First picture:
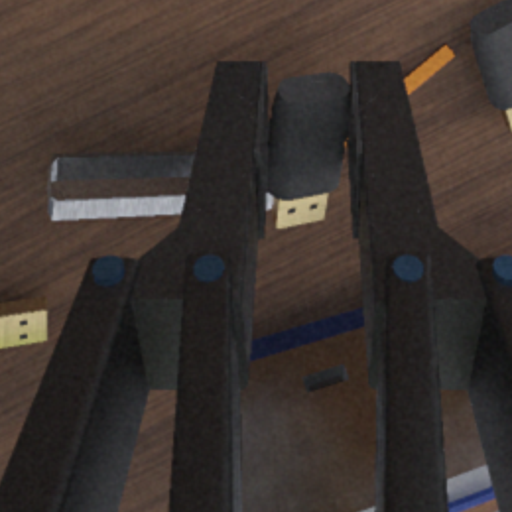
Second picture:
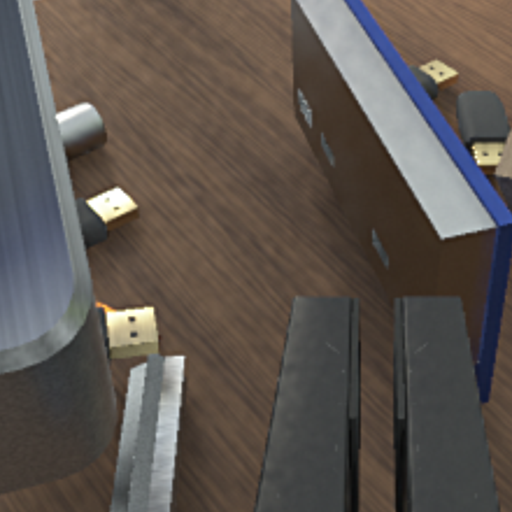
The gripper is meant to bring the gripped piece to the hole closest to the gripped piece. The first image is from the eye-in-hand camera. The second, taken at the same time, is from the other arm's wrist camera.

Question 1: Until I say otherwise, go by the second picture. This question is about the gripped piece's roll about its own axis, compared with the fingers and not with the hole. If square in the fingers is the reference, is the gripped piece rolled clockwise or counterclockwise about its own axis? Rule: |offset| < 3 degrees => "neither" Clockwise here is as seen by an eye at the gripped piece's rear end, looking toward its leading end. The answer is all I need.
Counterclockwise
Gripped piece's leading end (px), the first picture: [297, 217]
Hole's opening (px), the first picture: [325, 378]
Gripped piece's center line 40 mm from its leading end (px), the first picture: [313, 90]
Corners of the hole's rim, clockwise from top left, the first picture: [301, 377], [343, 363], [349, 379], [307, 393]
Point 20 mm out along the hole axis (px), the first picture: [326, 334]
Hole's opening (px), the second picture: [380, 249]
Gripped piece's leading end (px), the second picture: [157, 330]
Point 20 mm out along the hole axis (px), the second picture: [308, 264]
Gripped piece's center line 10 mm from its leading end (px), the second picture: [116, 335]
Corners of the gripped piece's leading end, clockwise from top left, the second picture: [154, 307], [159, 340], [160, 353], [155, 319]
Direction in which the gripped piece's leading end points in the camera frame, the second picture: [0.96, -0.11, 0.25]
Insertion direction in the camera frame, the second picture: [0.94, -0.20, 0.28]
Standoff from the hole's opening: 61.4 mm
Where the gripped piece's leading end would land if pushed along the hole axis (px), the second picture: [387, 278]
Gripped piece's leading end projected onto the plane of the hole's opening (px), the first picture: [299, 367]
